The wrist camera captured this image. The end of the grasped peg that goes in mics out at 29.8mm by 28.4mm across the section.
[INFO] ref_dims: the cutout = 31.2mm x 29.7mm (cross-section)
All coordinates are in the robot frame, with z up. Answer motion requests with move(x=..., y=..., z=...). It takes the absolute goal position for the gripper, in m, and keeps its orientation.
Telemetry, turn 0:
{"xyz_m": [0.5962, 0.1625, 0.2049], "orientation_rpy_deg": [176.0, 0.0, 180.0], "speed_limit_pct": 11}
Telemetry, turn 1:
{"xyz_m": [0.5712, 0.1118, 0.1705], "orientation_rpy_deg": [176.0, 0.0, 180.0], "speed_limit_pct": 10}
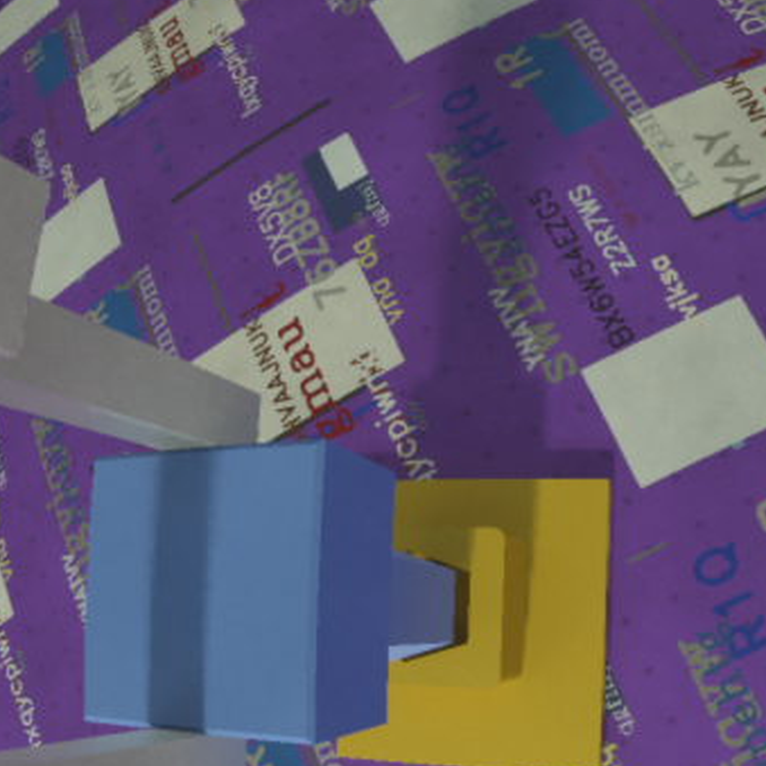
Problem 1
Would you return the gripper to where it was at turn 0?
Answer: move(x=0.5962, y=0.1625, z=0.2049)
